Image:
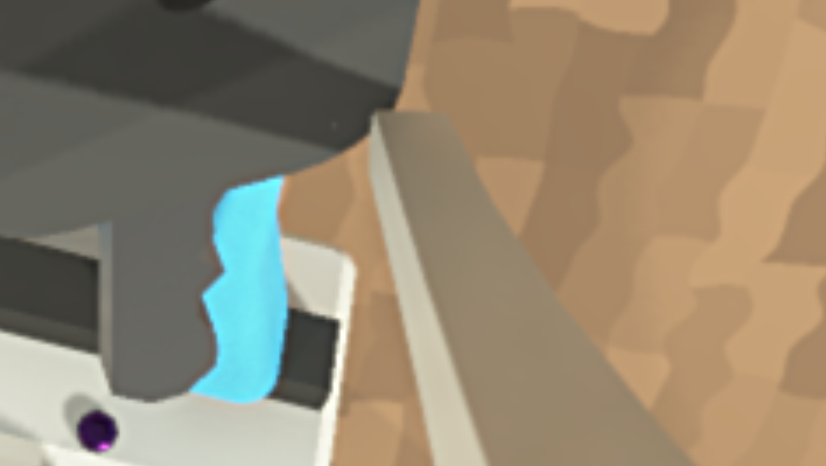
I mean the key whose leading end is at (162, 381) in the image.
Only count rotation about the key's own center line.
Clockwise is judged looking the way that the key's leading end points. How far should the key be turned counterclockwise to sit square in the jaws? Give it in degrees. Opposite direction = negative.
-19

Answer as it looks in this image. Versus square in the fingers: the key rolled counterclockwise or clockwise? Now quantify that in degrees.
19° counterclockwise

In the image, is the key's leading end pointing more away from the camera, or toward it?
Away
